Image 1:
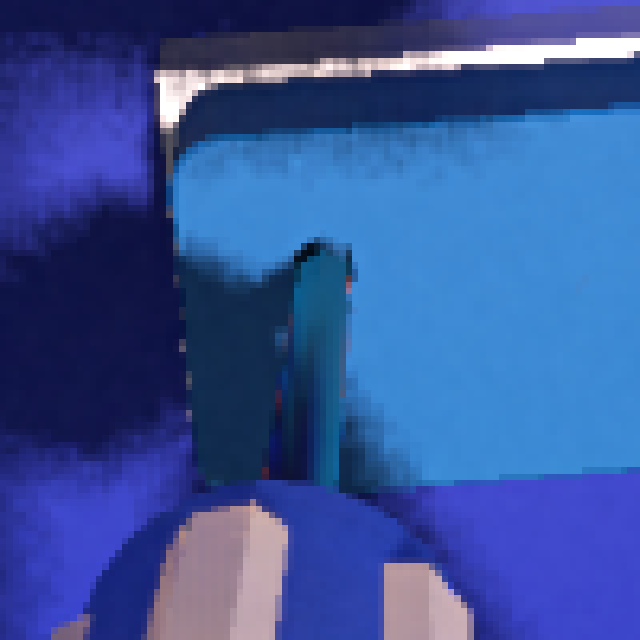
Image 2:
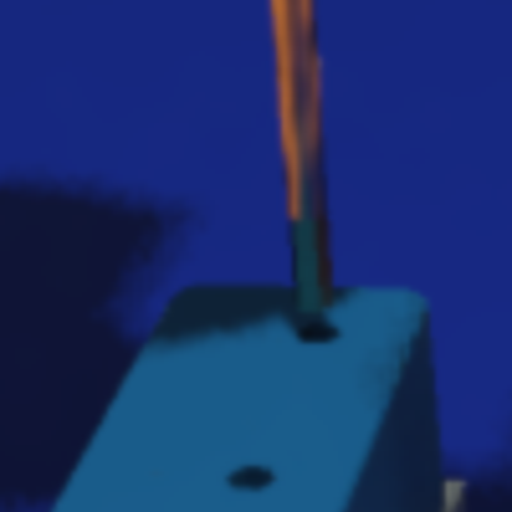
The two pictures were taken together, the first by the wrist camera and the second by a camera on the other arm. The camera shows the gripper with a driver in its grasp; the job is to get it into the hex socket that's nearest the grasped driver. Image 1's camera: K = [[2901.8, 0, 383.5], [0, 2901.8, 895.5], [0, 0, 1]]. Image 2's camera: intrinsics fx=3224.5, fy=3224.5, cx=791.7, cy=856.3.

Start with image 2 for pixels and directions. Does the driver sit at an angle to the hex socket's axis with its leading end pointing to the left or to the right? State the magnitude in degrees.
2° left

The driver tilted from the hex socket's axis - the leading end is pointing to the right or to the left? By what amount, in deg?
2° left

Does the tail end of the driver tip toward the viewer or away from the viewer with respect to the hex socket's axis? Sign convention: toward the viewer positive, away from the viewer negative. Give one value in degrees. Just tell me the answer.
-2

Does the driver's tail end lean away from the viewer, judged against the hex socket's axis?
yes

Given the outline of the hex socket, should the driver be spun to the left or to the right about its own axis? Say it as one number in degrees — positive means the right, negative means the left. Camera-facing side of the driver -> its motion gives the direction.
1

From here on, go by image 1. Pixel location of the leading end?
(324, 277)

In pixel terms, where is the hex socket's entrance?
(324, 267)

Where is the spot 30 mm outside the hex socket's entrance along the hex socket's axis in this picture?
(336, 374)

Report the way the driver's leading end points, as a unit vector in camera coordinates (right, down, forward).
[0.01, -0.40, 0.92]

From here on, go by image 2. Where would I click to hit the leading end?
(314, 306)

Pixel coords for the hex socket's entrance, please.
(318, 333)

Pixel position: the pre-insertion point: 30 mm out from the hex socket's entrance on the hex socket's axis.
(285, 46)

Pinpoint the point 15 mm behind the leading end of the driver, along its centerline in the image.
(304, 162)

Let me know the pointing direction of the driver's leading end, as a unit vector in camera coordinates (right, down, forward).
[-0.02, 0.83, 0.56]

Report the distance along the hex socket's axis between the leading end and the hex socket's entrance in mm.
2.9 mm

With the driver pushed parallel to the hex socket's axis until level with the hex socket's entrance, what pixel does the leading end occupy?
(317, 333)

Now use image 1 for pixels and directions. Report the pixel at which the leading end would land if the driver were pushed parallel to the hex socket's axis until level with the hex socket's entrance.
(323, 268)

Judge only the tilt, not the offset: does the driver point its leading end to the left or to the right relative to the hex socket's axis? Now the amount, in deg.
3° right
